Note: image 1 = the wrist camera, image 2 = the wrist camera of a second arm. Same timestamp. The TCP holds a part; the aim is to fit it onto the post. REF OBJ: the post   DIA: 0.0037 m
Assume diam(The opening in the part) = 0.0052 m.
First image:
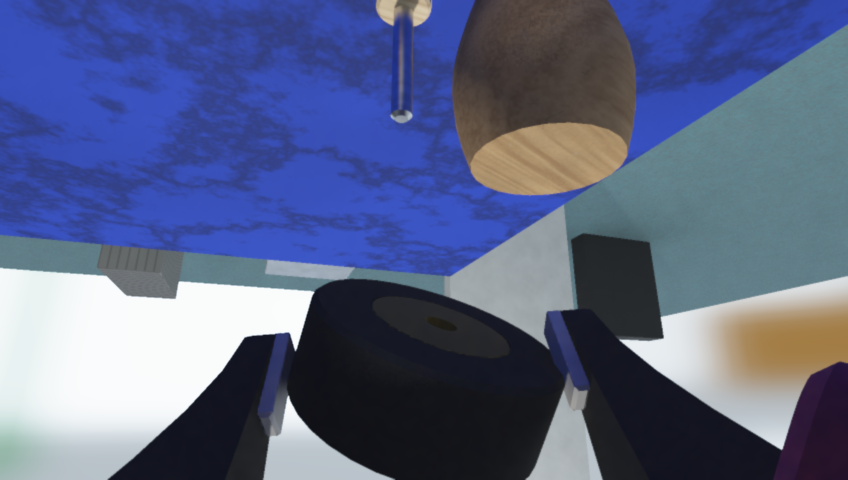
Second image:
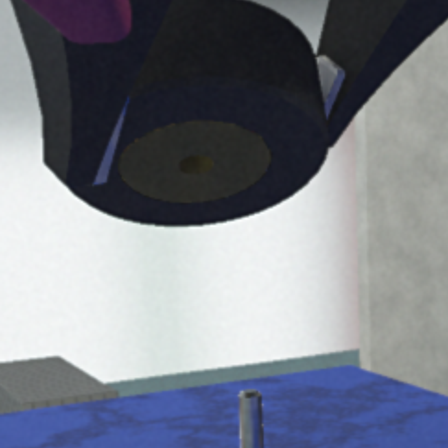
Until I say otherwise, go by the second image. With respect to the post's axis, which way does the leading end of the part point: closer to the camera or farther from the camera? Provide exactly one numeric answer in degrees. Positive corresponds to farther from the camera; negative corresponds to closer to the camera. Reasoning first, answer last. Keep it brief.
If it were straight, the part would be seen about 90° from end-on
It's seen about 121° from end-on
Its tail end leans 121 - 90 = 31° farther from the camera, so its leading end points closer to the camera
So: -31

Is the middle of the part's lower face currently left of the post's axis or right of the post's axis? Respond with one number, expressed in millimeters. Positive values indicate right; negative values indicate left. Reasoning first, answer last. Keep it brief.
Leading end at (195, 165), post at (249, 390)
Gap along the axis ≈ 34.8 mm
Pushed straight on, it lands at (208, 396)
Its miss has a component of 41.2 px left
Scale that way ≈ 6.48 px/mm
Offset = 41.2 / 6.48 = 6.4 mm
So: -6.4

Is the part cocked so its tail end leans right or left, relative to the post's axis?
Left

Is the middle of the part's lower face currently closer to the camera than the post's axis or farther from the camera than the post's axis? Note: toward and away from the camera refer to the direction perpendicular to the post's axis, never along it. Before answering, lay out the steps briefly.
The second image: leading end at (195, 165), post at (249, 390)
The first image: leading end at (441, 323), post at (401, 119)
Let g be the gap along the axis, d the offset away from the second image's camera, and s the offset to the right in the second image
s ≈ -6.4 mm
In the second image it looks 33.3 mm out along the axis: 0.97 g + 0.22 d = 33.3
In the first image it looks 6.7 mm across the axis (right is positive): -0.63 d - 0.78 s = 6.7
Solving: g = 34.9 mm, d = -2.7 mm
So: Closer

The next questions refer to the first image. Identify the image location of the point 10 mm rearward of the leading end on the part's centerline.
(421, 382)

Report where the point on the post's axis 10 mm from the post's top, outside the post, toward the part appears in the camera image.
(400, 171)

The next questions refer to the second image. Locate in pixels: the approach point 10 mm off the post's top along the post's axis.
(246, 327)

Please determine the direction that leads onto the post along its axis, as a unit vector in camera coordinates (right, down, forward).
[0.03, 0.98, 0.21]

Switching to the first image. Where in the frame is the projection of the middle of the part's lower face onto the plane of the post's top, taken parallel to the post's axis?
(439, 126)
